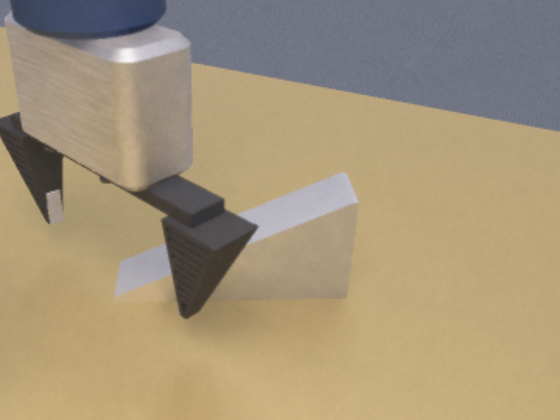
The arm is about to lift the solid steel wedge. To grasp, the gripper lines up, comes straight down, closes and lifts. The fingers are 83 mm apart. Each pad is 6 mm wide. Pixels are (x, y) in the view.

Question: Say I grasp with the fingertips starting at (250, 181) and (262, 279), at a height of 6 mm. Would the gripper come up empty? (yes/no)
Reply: yes
